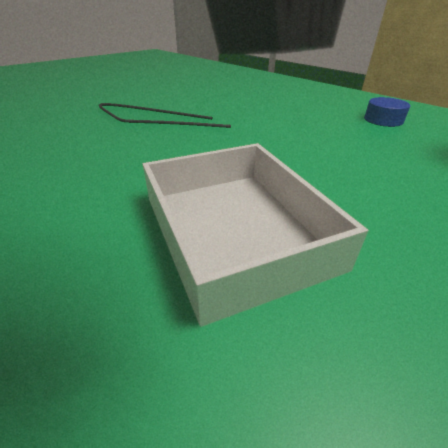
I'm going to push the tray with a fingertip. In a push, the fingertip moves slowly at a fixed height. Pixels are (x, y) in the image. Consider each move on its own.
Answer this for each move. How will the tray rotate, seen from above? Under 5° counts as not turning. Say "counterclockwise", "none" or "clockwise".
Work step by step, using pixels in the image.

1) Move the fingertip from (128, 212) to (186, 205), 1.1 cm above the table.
Center of mass: (236, 218)
Looking along the push, its line passes 2.4 cm left of the center of mass.
Pushing on the left turns it clockwise.
Answer: clockwise

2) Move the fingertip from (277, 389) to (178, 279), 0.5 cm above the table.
Center of mass: (236, 218)
Looking along the push, its line passes 6.1 cm left of the center of mass.
Pushing on the left turns it clockwise.
Answer: clockwise

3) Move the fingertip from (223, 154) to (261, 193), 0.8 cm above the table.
Center of mass: (236, 218)
Looking along the push, its line passes 3.6 cm left of the center of mass.
Pushing on the left turns it clockwise.
Answer: clockwise
